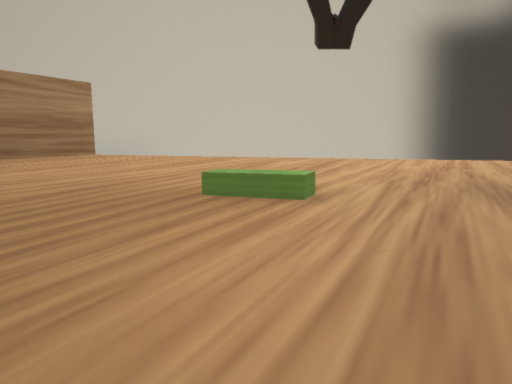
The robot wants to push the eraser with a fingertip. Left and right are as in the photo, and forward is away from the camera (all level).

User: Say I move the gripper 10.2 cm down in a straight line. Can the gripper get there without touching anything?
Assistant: No
